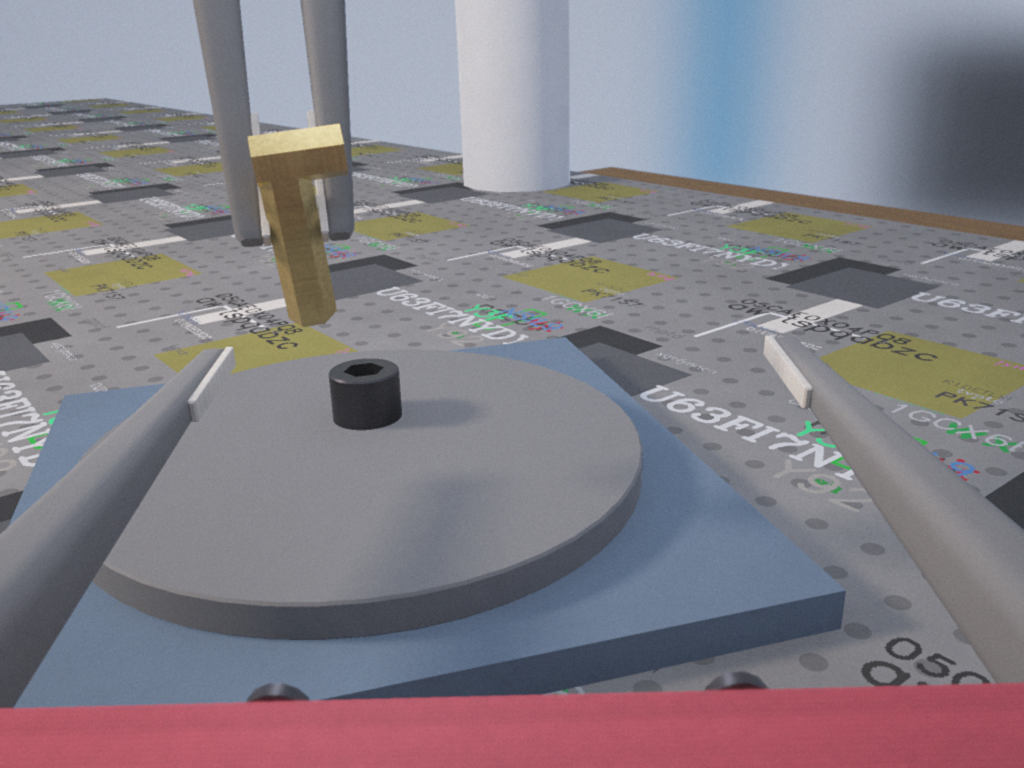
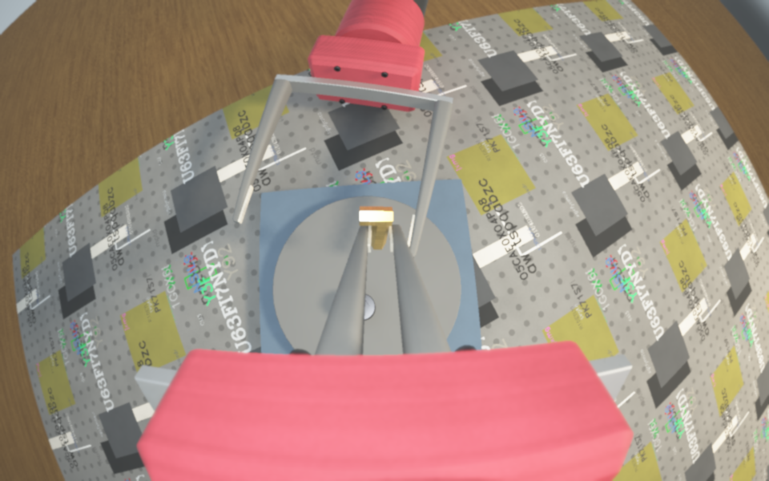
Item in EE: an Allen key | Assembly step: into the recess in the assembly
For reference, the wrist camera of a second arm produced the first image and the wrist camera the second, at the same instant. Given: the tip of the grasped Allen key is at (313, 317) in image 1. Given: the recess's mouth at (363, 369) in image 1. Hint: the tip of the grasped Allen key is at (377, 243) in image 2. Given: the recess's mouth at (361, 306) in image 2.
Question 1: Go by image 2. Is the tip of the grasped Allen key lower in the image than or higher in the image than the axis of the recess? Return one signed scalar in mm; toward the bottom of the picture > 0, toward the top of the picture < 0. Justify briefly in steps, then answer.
Tip at (377, 243), recess at (361, 306)
Gap along the axis ≈ 24.4 mm
Pushed straight in, it lands at (378, 252)
Its miss has a component of 54.1 px toward the top of the picture
Scale that way ≈ 1.58 px/mm
Offset = 54.1 / 1.58 = 34.2 mm
Answer: -34.2

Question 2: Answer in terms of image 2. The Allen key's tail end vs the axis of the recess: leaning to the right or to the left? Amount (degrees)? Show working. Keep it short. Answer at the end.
Tip at (377, 243)
30 mm back along its center line: (382, 217)
If it were straight, that would be at (376, 228)
The difference has a component of 5.3 px to the right
At about 2.05 px/mm, that's 5.3 / 2.05 = 2.6 mm
Its tail end leans asin(2.6 / 30) = 5° that way, so its tip points to the left
Answer: 5° right

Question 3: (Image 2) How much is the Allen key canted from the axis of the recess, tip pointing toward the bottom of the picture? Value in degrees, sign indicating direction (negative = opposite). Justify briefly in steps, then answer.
Tip at (377, 243)
30 mm back along its center line: (382, 217)
If it were straight, that would be at (376, 228)
The difference has a component of 10.8 px toward the top of the picture
At about 1.96 px/mm, that's 10.8 / 1.96 = 5.5 mm
Its tail end leans asin(5.5 / 30) = 11° that way, so its tip points toward the bottom of the picture
Answer: 11

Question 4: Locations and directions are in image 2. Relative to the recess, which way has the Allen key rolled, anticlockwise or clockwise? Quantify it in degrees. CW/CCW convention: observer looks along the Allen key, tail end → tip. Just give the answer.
3° clockwise
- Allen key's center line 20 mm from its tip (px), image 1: (293, 221)
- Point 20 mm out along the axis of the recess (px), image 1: (356, 289)
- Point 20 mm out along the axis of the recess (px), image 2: (359, 304)
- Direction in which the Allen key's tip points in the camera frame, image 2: [-0.09, 0.42, 0.90]
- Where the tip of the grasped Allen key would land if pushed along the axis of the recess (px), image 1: (325, 431)

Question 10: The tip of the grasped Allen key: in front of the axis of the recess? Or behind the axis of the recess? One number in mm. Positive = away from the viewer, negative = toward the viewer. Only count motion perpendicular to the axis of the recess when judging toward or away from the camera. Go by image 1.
-34.3

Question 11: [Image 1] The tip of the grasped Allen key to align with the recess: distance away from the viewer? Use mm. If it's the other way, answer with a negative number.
34.3
